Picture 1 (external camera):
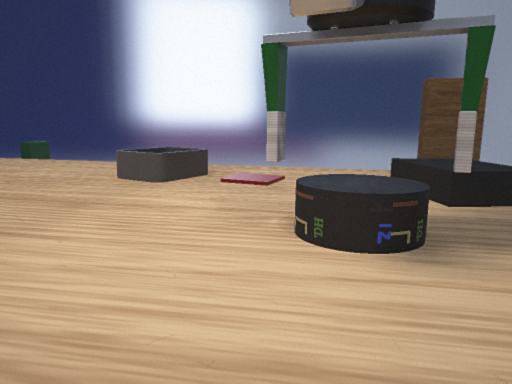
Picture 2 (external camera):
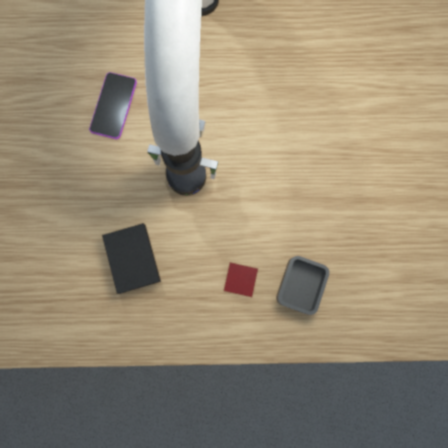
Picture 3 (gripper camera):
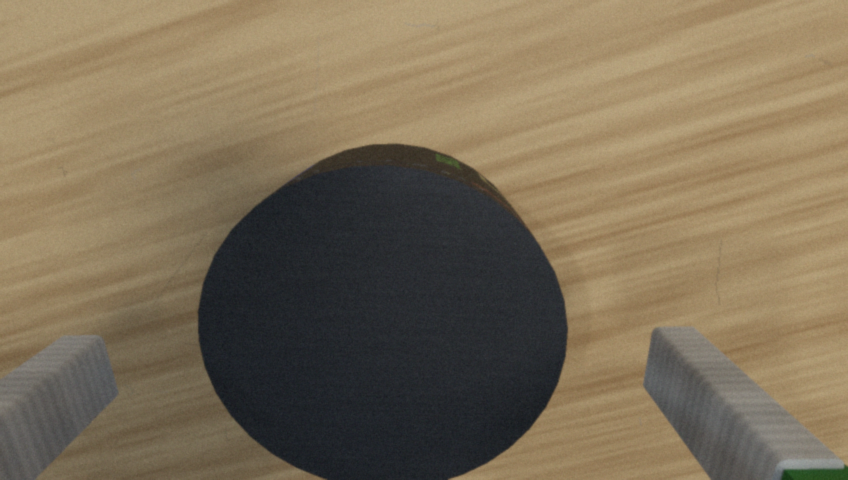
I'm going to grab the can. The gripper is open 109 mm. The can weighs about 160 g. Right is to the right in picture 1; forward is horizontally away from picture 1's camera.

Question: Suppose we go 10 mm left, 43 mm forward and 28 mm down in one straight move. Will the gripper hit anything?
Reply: Yes.
